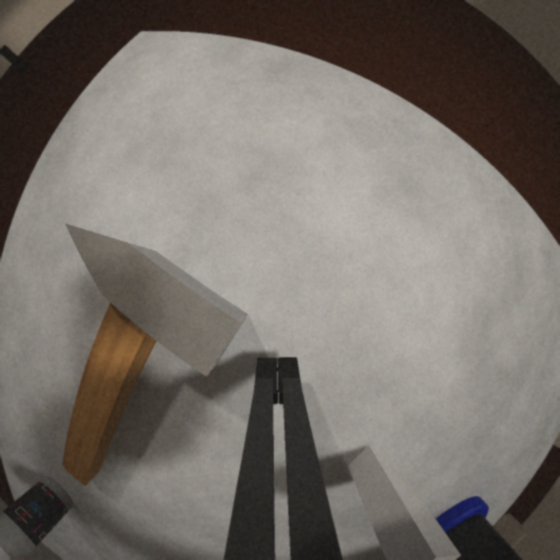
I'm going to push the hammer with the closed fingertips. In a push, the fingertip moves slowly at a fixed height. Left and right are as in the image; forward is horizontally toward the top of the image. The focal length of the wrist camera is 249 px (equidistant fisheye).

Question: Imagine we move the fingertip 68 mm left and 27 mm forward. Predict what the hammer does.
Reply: It slides along with almost no turn.

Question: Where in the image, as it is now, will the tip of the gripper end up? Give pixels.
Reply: (151, 307)

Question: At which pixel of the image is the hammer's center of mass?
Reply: (147, 304)

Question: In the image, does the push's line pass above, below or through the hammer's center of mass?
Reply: Through it
